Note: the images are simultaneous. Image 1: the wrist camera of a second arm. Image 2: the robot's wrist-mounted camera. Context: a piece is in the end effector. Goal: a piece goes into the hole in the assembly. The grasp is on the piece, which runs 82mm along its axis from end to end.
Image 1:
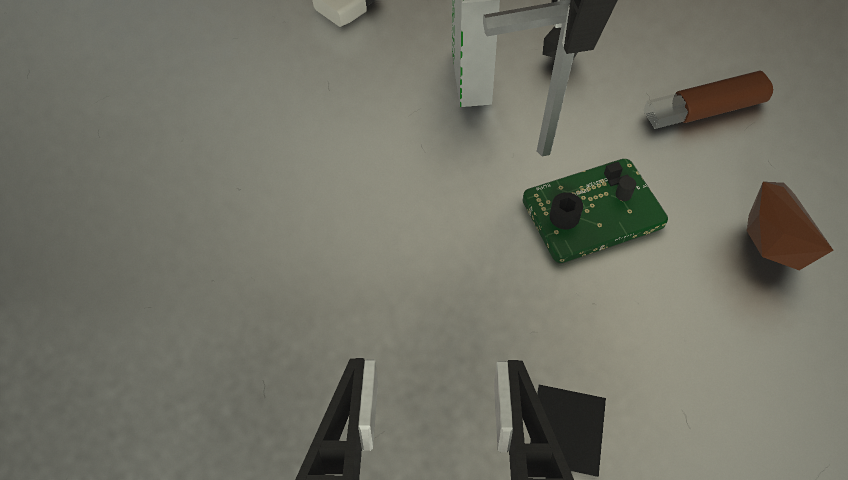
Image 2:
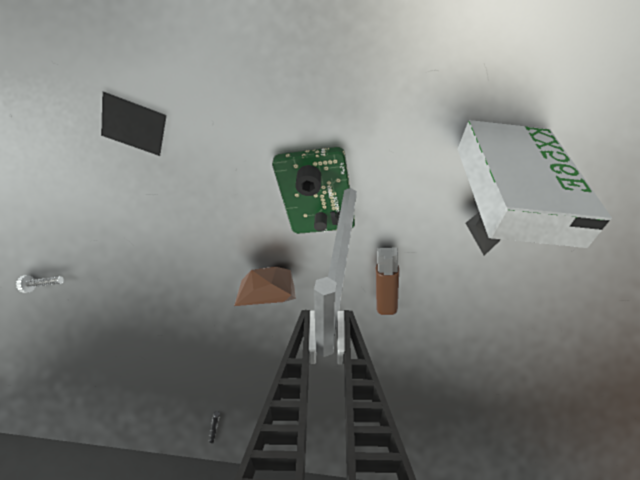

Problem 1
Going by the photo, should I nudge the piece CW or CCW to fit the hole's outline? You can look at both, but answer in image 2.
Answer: Nudge it 9° CCW.

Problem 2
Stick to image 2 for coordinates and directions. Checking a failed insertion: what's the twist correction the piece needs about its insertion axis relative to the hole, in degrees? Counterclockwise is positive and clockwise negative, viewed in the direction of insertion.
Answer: 9°

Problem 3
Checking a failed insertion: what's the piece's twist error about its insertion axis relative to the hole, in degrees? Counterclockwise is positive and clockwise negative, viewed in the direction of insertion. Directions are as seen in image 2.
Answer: -9°

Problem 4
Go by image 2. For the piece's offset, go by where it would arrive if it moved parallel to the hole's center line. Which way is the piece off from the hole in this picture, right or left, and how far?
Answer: Right, 20.1 mm

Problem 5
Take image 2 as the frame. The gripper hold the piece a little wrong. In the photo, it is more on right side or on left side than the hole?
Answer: Right side

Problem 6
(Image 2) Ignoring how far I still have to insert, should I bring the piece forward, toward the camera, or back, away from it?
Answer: I should bring it back.

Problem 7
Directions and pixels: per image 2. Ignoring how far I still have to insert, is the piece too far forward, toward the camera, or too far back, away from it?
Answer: It's too far forward.

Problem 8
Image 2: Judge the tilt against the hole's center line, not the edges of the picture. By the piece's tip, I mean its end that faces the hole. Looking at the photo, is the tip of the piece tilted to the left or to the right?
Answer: To the right.

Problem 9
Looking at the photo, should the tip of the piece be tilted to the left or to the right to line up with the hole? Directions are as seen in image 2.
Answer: To the left.
